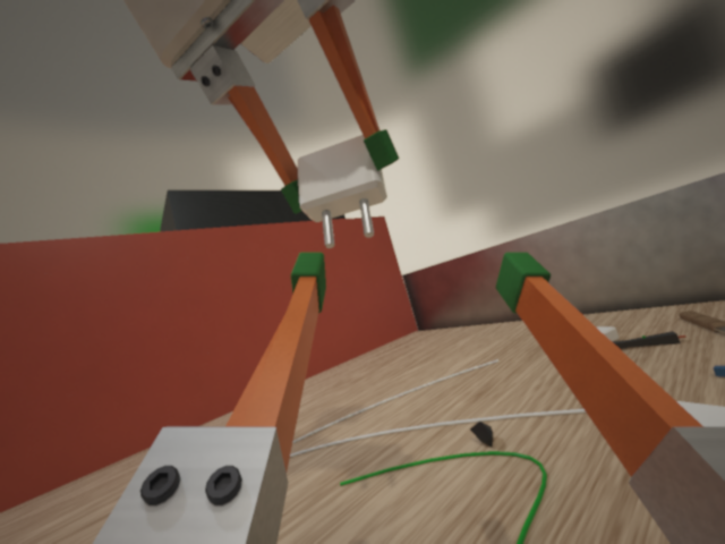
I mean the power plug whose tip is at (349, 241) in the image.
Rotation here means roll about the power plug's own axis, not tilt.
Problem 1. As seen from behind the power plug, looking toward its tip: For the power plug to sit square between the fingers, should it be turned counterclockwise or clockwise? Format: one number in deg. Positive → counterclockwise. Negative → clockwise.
-15
